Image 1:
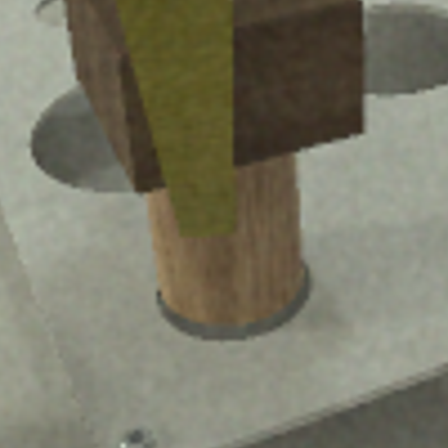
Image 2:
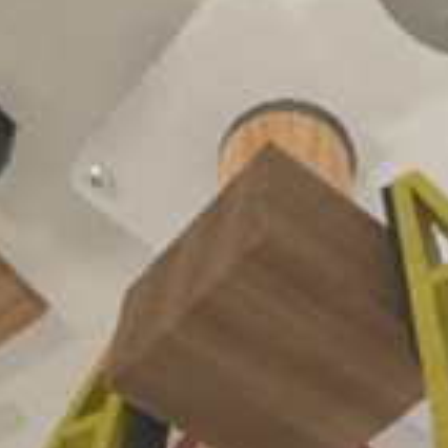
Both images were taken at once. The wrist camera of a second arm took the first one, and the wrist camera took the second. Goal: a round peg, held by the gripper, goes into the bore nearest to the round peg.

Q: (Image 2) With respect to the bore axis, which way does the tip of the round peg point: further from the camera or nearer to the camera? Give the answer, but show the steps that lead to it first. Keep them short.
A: Tip at (284, 170)
50 mm back along its center line: (283, 369)
If it were straight, that would be at (271, 355)
The difference has a component of 13.8 px further from the camera
At about 6.22 px/mm, that's 13.8 / 6.22 = 2.2 mm
Its rear end leans asin(2.2 / 50) = 3° that way, so its tip points nearer to the camera
=> Nearer
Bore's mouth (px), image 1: (234, 287)
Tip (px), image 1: (230, 276)
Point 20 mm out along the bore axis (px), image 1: (216, 184)
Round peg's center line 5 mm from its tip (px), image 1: (228, 251)
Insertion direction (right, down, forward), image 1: [0.08, 0.75, 0.66]
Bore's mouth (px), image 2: (287, 163)
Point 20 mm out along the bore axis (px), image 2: (283, 220)
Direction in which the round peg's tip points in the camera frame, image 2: [0.04, -0.35, 0.94]
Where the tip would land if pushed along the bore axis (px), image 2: (284, 163)
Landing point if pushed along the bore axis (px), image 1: (233, 289)
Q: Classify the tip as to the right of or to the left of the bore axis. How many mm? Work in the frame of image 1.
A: Left, 0.2 mm
